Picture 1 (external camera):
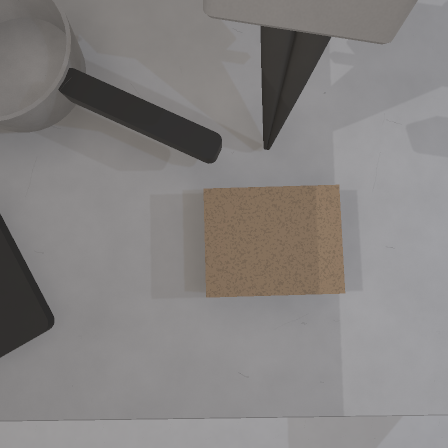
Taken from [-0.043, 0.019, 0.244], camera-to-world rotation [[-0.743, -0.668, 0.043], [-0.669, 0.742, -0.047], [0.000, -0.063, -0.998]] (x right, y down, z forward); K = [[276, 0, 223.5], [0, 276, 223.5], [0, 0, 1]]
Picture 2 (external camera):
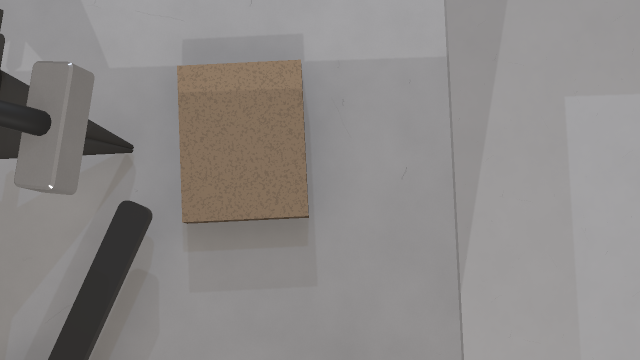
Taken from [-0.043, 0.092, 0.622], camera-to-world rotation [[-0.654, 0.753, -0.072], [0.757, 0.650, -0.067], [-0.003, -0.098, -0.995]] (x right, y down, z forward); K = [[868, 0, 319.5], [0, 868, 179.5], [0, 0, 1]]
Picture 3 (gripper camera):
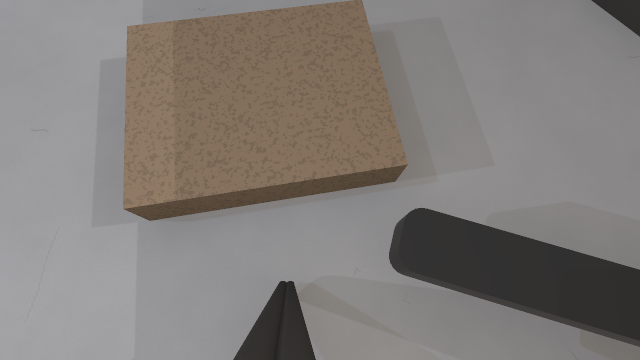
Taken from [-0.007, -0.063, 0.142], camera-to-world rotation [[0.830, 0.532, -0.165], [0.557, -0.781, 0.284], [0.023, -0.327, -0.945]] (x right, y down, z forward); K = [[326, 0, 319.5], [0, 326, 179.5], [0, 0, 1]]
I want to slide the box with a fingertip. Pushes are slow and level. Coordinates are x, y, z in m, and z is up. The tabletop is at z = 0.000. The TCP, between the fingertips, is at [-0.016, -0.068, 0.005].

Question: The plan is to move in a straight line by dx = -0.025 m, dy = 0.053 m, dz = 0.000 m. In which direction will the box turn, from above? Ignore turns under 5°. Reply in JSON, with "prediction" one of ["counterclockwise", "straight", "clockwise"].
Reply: {"prediction": "counterclockwise"}

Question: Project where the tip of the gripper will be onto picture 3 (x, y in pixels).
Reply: [310, 155]

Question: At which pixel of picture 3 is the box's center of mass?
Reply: [261, 104]
